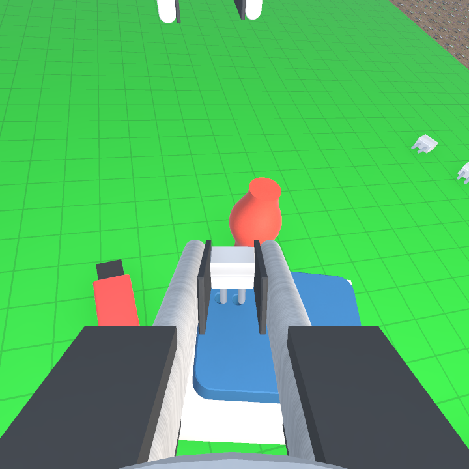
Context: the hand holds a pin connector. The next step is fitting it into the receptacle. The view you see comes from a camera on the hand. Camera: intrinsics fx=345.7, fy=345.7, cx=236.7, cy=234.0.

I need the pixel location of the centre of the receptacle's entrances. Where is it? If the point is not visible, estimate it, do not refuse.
x=229, y=298
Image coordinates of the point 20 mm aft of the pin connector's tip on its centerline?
x=232, y=271
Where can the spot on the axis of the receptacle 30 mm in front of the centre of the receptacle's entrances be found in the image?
x=239, y=262
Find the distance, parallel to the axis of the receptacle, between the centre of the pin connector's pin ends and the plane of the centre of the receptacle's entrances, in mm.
1 mm
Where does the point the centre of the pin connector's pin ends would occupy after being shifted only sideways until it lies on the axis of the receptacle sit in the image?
x=229, y=297
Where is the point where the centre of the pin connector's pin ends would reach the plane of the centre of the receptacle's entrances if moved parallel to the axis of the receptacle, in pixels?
x=232, y=301
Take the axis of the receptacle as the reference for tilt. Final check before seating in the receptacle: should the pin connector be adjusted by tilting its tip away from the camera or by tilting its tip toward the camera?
It should be adjusted by tilting its tip 7° away from the camera.
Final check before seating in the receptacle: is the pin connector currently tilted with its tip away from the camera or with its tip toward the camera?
It is tilted with its tip 7° toward the camera.
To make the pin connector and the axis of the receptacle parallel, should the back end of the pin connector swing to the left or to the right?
right
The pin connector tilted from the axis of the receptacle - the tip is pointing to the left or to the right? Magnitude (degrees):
10 deg right
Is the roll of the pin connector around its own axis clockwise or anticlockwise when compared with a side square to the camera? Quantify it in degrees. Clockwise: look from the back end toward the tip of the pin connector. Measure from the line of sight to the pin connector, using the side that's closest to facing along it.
0 deg
